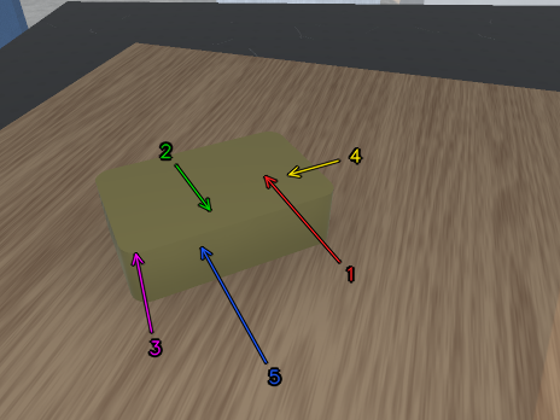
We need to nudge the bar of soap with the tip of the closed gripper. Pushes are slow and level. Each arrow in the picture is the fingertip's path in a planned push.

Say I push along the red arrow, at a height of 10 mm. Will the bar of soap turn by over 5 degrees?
Yes.
